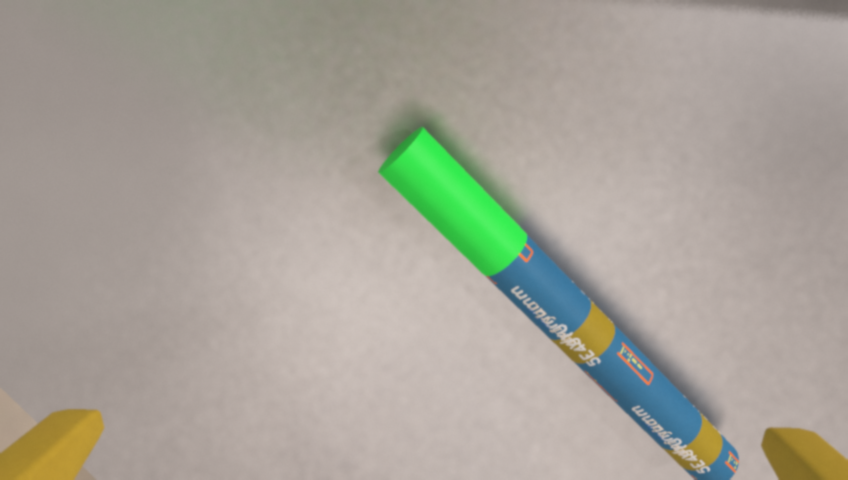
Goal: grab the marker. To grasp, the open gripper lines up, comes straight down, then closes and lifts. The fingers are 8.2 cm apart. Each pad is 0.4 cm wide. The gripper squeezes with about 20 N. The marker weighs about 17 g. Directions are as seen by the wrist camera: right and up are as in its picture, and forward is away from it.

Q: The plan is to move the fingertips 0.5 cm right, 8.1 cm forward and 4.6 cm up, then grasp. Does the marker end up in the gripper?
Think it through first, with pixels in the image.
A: Open fingertips: (289, 149) and (607, 155)
Their height above the table: 0.6 cm
Way in: clear.
The fingers overlap it by 1.0 cm from their tips.
They meet a corner or a slope.
That's too steep for friction to hold.
Answer: No.

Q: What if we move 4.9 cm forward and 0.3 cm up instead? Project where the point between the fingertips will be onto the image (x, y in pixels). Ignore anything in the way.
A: (427, 338)

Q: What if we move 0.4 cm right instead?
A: (463, 429)

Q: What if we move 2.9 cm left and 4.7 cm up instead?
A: (195, 50)

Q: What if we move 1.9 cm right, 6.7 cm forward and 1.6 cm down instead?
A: (506, 405)

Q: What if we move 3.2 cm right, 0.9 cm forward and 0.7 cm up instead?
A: (657, 355)

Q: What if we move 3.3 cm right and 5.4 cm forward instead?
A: (580, 350)
